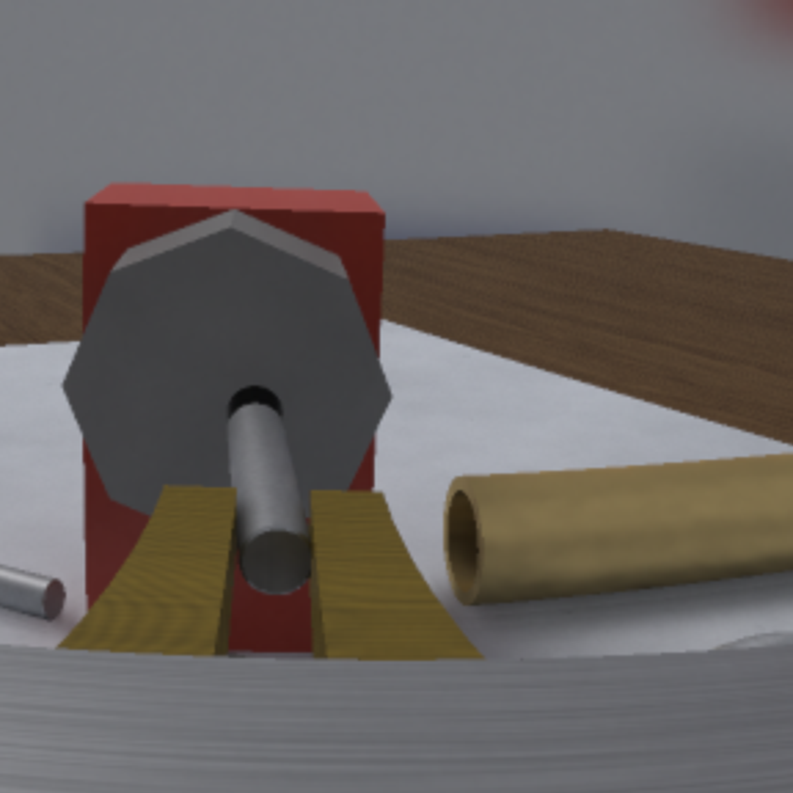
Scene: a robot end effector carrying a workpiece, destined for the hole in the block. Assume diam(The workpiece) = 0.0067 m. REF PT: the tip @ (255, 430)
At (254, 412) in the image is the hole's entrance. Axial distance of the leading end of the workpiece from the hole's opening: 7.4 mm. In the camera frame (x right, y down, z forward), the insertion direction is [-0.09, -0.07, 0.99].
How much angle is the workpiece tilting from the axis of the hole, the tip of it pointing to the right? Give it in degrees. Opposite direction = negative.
-3
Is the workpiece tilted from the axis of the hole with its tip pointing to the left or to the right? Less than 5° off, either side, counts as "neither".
neither
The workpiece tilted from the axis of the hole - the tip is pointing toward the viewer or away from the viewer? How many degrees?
0°
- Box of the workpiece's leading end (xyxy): [227, 403, 283, 457]
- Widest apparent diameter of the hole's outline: 56 px
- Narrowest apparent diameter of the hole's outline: 54 px
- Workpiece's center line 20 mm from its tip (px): (264, 485)
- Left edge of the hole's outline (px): (226, 412)
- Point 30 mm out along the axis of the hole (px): (253, 492)
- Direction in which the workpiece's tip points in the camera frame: [-0.14, -0.08, 0.99]
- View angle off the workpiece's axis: 17°
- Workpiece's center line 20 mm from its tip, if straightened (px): (254, 484)
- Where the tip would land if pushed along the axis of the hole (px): (255, 413)
